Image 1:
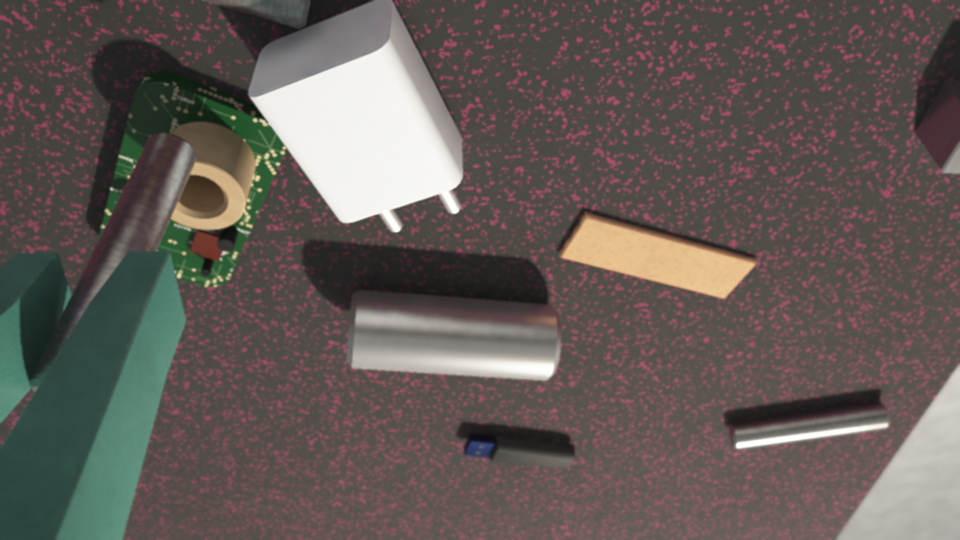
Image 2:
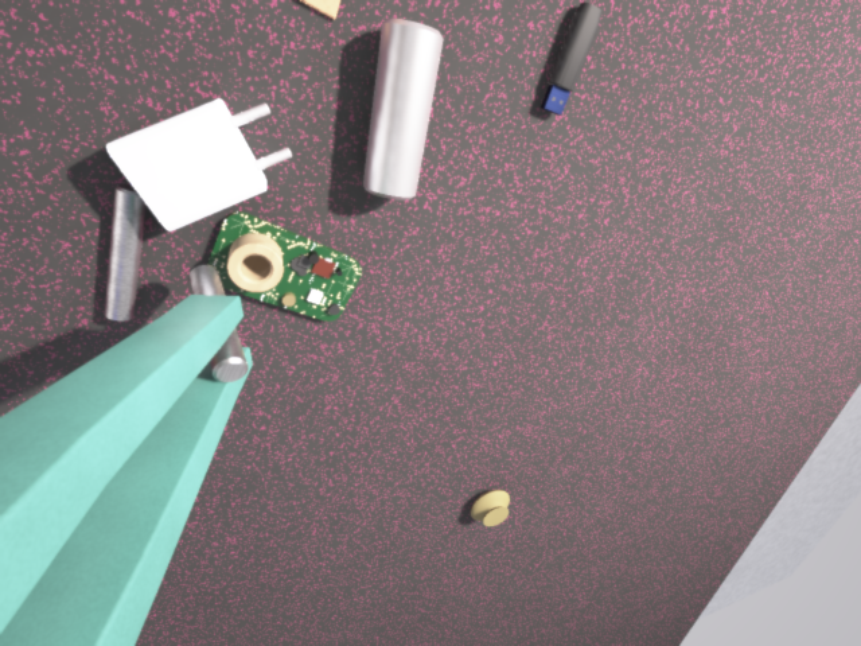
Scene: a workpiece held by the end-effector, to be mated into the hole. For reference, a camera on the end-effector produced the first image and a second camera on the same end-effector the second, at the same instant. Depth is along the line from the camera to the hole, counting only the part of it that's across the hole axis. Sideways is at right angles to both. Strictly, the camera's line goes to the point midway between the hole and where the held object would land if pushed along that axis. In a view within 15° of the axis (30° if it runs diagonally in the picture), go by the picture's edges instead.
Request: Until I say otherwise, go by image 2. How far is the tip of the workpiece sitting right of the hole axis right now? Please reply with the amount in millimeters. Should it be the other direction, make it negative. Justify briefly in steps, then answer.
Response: Tip at (203, 275), hole at (255, 269)
Gap along the axis ≈ 6.2 mm
Pushed straight in, it lands at (205, 269)
Its miss has a component of 49.5 px left
Scale that way ≈ 2.35 px/mm
Offset = 49.5 / 2.35 = 21.1 mm
Answer: -21.1
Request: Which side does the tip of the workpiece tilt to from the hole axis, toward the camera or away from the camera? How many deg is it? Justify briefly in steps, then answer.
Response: Tip at (203, 275)
50 mm back along its center line: (223, 345)
If it were straight, that would be at (187, 330)
The difference has a component of 12.6 px away from the camera
At about 2.34 px/mm, that's 12.6 / 2.34 = 5.4 mm
Its tail end leans asin(5.4 / 50) = 6° that way, so its tip points toward the camera
Answer: toward, 6°
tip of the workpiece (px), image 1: (174, 146)
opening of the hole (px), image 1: (197, 197)
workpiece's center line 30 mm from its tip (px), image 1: (126, 248)
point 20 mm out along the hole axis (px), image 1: (180, 249)
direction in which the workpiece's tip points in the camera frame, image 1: [0.14, -0.84, 0.52]
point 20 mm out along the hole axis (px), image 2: (255, 286)
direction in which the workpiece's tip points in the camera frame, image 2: [-0.49, -0.60, 0.63]
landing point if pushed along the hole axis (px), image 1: (180, 131)
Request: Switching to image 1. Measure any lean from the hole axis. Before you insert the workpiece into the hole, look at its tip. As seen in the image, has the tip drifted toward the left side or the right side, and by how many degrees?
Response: The right side, 3 degrees
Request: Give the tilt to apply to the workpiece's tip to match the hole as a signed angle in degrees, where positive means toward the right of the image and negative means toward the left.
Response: -3°
